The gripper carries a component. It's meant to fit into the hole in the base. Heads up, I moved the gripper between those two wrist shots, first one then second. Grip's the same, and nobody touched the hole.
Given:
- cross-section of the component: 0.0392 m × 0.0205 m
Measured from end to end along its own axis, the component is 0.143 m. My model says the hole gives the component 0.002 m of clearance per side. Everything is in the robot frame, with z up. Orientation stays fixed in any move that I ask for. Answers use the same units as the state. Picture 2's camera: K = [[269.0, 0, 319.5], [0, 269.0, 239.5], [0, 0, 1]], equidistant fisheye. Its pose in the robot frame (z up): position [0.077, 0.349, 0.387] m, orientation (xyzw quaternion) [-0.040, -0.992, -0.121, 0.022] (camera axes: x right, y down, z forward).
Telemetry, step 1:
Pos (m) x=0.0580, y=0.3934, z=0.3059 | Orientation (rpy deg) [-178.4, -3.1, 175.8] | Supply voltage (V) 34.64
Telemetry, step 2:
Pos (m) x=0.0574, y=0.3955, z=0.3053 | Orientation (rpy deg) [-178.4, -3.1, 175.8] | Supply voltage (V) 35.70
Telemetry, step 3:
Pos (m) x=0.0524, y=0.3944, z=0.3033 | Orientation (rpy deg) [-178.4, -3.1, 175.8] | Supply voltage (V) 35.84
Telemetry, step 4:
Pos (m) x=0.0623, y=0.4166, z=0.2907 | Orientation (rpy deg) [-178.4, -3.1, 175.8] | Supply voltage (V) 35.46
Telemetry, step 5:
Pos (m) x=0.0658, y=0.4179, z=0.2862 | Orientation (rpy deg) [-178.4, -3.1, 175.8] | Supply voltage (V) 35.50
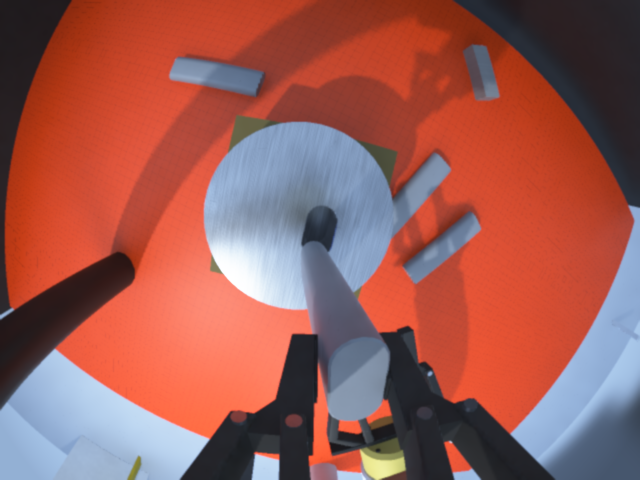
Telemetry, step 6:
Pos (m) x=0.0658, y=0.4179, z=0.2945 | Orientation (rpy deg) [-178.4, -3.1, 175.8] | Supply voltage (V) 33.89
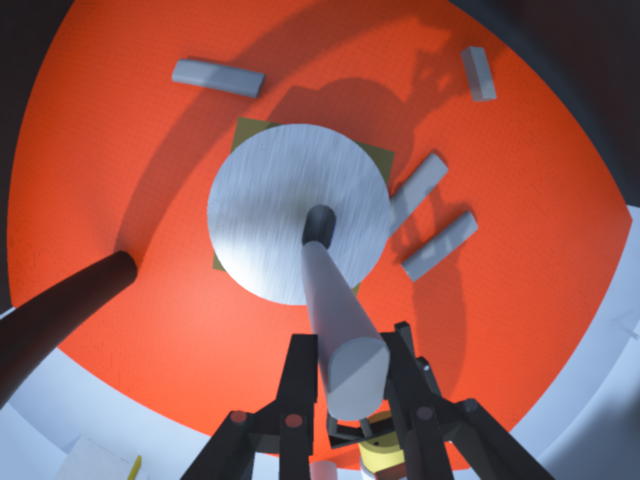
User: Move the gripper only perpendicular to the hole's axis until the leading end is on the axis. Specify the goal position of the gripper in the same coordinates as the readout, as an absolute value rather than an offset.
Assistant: x=0.0588, y=0.3928, z=0.2945
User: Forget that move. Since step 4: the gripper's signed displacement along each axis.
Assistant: x=0.0035, y=0.0013, z=0.0038
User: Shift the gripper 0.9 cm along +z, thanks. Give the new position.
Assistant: x=0.0658, y=0.4179, z=0.3035
